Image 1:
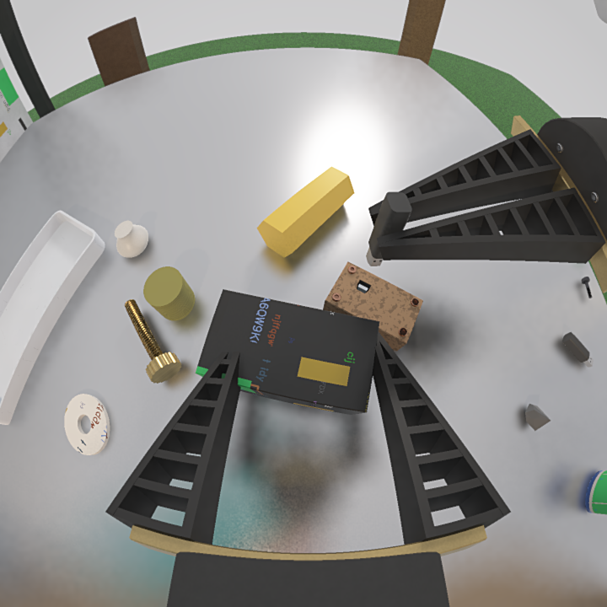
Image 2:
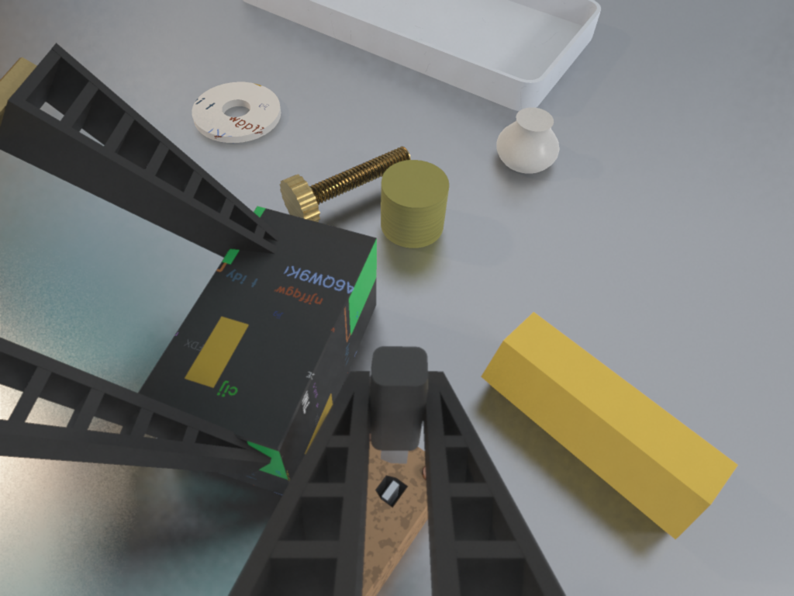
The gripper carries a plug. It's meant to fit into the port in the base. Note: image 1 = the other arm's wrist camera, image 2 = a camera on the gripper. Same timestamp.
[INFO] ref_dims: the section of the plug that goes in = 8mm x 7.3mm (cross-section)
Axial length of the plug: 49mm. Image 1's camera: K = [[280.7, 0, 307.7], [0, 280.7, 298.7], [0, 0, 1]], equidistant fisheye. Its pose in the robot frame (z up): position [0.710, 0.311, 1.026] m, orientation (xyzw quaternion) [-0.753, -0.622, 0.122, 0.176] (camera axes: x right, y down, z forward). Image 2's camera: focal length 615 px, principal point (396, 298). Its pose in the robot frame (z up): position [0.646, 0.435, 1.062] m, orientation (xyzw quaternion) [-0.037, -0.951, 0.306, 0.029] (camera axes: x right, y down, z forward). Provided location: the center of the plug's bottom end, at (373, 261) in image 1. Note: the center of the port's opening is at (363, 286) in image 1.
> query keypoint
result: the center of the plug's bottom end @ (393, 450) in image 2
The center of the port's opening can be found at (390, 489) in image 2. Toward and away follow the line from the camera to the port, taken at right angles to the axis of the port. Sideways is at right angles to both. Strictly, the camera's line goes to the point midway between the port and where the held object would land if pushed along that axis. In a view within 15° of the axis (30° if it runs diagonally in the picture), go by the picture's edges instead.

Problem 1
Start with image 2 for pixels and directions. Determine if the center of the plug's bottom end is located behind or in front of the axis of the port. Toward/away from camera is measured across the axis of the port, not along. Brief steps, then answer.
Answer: Image 2: leading end at (393, 450), port at (390, 489)
Image 1: leading end at (373, 261), port at (363, 286)
Let g be the gap along the axis, d the offset away from image 2's camera, and s the offset to the right in image 2
s ≈ 0.1 mm
In image 2 it looks 10.8 mm out along the axis: 0.32 g + 0.95 d = 10.8
In image 1 it looks 15.9 mm out along the axis: 0.5 g - 0.42 d + 0.76 s = 15.9
Solving: g = 32.1 mm, d = 0.6 mm
So: Behind
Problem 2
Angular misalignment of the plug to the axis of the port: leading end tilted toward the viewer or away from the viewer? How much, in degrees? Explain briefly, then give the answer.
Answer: Leading end at (393, 450)
30 mm back along its center line: (397, 403)
If it were straight, that would be at (397, 403)
The difference has a component of 0.0 px toward the viewer
At about 3.73 px/mm, that's 0.0 / 3.73 = 0.0 mm
Its back end leans asin(0.0 / 30) = 0° that way
So: 0 degrees
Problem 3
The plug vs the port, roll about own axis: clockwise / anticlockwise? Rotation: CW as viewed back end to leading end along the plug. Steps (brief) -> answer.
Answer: Across its leading end, its midline runs from (380, 449) to (406, 450)
Matched to the port, that would run from (383, 442) to (404, 457)
So it's rolled about 36° anticlockwise
So: Anticlockwise
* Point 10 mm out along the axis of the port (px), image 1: (366, 279)
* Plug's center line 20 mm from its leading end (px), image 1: (382, 240)
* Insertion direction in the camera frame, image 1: [-0.04, 0.42, 0.91]
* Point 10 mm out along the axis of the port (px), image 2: (391, 479)
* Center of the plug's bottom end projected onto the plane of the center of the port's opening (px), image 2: (390, 487)
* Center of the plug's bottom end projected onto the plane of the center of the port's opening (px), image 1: (362, 286)
